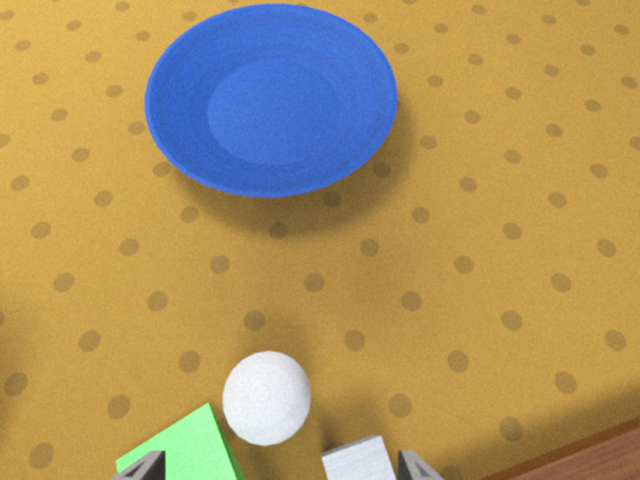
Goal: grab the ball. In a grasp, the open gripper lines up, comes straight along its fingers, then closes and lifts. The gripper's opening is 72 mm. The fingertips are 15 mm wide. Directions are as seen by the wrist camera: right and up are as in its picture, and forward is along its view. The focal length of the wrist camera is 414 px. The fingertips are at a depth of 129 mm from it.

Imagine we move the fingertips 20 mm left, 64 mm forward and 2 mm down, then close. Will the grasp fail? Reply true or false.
false

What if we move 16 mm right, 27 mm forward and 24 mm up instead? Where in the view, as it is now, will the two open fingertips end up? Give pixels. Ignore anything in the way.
[235, 369] and [426, 370]

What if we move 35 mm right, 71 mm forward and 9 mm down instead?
[292, 409] and [441, 410]
